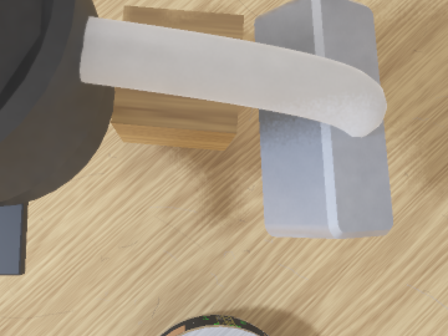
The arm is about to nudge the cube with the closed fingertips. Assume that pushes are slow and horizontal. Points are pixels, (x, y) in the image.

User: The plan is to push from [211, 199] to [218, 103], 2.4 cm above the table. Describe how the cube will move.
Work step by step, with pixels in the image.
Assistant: In the image, it goes mostly up.
The center of mass is at [178, 84].
The push's line passes right of the center of mass.
Pushing up, right of the center of mass, turns it counterclockwise.
Answer: It slides, and turns counterclockwise by about 45° (seen from above).
